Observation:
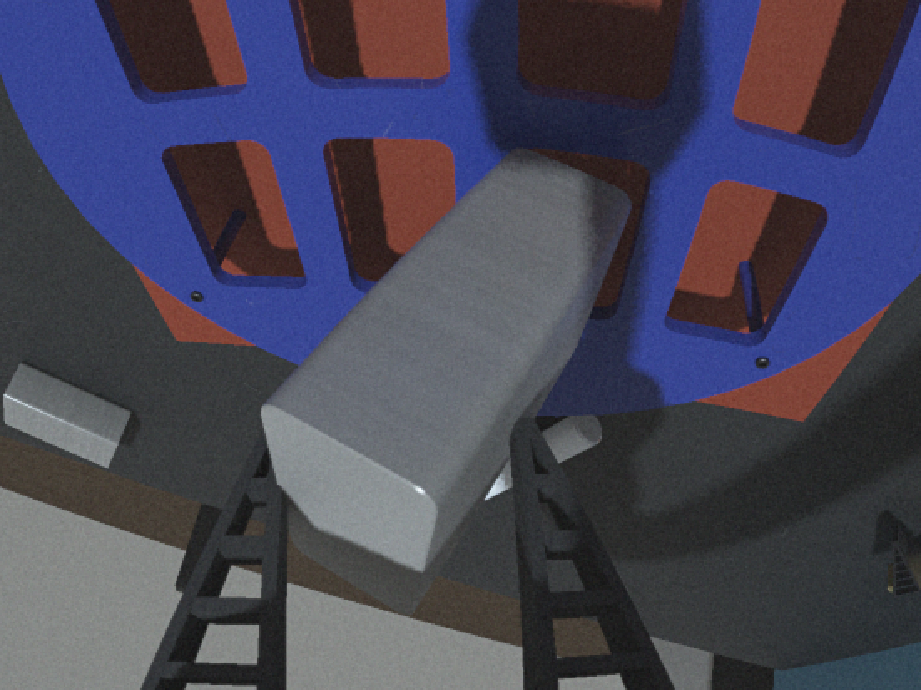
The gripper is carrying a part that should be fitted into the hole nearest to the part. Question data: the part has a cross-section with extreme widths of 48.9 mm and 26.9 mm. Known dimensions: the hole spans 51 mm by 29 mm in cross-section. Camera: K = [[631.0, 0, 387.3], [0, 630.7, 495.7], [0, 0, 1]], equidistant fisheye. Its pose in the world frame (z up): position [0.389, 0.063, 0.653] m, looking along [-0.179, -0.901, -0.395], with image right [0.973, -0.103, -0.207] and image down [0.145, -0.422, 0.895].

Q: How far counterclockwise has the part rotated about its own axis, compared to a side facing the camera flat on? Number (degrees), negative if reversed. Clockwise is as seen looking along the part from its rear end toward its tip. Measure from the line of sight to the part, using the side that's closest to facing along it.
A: 15.1

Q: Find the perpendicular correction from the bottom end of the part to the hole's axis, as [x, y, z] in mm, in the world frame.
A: [5.7, -2.3, 0.0]

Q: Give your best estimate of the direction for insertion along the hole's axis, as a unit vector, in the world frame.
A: [0.00, 0.00, -1.00]

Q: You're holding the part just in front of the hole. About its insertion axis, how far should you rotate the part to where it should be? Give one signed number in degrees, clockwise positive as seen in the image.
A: -6.7°

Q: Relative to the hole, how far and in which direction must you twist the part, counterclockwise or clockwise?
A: Twist it 6.7° counterclockwise.

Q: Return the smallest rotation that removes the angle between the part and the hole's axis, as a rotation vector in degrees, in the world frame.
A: [6, 20, 0]

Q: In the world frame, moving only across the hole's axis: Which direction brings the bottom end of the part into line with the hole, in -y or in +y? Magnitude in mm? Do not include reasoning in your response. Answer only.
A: -y, 2 mm

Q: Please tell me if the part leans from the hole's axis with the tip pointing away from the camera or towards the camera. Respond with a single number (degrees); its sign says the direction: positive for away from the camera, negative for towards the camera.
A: 7.8

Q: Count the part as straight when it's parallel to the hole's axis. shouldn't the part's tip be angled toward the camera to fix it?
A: yes

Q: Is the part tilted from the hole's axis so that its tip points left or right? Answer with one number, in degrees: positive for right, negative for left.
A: 19.2

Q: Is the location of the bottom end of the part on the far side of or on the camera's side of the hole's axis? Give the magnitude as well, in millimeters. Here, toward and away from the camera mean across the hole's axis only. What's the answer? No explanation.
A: Camera's side, 3 mm

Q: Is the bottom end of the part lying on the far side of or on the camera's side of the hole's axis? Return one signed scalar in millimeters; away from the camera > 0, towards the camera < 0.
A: -3

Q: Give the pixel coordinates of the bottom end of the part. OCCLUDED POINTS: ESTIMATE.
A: x=546, y=257

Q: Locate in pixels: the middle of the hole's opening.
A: x=572, y=243

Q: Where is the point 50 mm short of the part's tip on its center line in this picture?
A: x=436, y=408

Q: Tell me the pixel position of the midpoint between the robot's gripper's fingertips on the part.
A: x=400, y=424

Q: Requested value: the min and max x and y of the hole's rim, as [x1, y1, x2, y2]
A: [505, 145, 654, 322]

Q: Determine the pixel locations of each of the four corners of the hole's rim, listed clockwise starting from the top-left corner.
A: x=514, y=145, x=654, y=165, x=614, y=322, x=505, y=307

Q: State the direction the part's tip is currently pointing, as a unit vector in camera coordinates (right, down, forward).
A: [0.53, -0.74, 0.41]

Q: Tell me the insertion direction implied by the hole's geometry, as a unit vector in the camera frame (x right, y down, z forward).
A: [0.21, -0.89, 0.40]

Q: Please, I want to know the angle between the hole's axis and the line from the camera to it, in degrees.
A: 41.4°

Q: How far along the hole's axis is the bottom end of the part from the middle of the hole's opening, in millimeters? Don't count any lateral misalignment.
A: 9 mm

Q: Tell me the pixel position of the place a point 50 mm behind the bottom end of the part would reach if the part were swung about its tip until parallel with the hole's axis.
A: x=527, y=452
